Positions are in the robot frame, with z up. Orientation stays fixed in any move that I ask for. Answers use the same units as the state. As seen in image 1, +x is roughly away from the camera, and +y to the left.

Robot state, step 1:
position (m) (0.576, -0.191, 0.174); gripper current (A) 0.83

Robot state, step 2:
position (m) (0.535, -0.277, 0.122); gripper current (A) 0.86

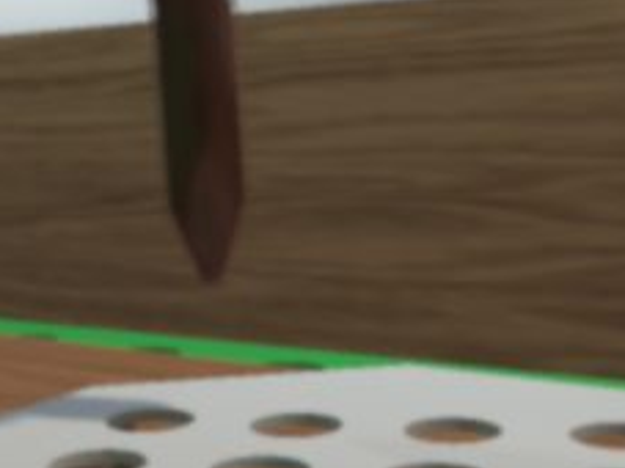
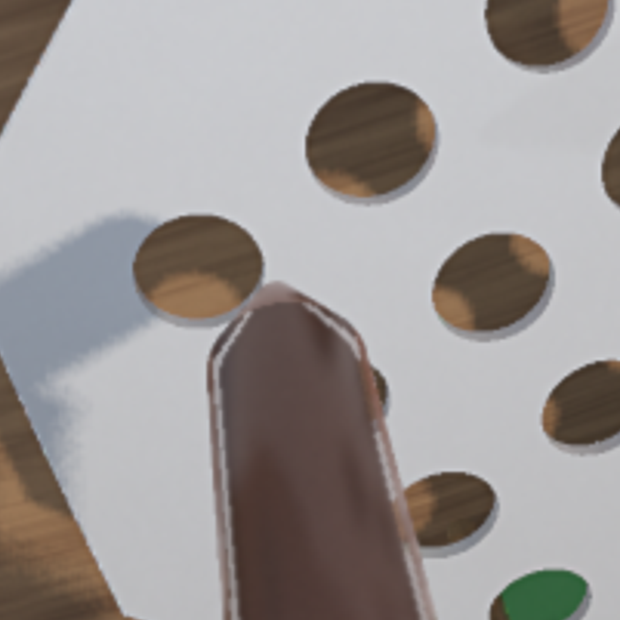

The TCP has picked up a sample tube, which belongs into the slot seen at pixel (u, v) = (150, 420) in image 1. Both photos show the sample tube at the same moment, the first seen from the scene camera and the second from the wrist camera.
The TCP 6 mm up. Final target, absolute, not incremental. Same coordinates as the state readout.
(0.535, -0.277, 0.128)

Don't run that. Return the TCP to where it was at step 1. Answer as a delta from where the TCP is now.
(0.041, 0.086, 0.052)
